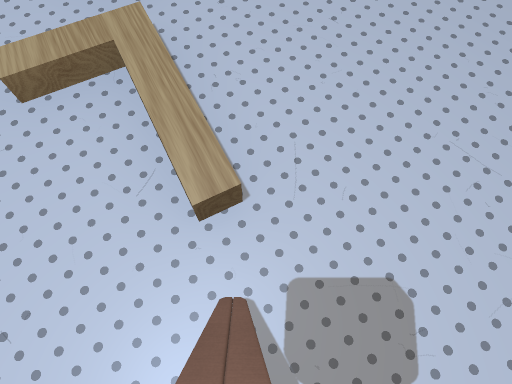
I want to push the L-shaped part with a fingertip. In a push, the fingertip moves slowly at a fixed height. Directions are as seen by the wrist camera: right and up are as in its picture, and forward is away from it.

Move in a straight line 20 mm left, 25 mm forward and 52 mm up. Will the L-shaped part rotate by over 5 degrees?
No

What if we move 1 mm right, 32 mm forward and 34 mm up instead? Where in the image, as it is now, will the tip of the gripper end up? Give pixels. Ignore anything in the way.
[239, 214]

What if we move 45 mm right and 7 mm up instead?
[339, 284]
